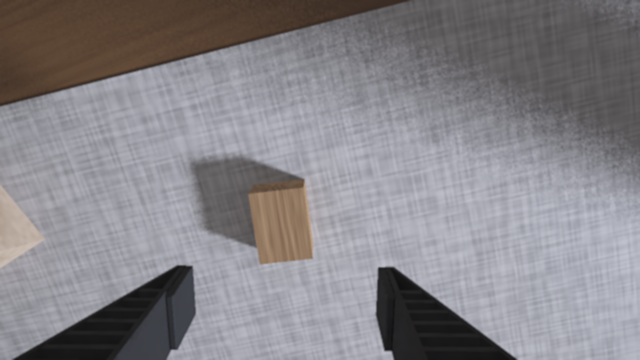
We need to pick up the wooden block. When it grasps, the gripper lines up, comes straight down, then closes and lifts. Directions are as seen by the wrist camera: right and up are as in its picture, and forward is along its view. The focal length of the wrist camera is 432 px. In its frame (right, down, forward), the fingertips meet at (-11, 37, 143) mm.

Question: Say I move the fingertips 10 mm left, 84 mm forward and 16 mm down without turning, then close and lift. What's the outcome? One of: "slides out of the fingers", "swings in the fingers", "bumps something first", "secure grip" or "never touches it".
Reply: never touches it

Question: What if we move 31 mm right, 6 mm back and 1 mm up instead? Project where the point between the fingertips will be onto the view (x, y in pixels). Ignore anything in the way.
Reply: (382, 292)

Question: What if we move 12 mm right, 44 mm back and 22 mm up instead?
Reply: (322, 244)

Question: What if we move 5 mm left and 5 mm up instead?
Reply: (269, 275)

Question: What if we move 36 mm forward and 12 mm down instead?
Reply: (292, 296)
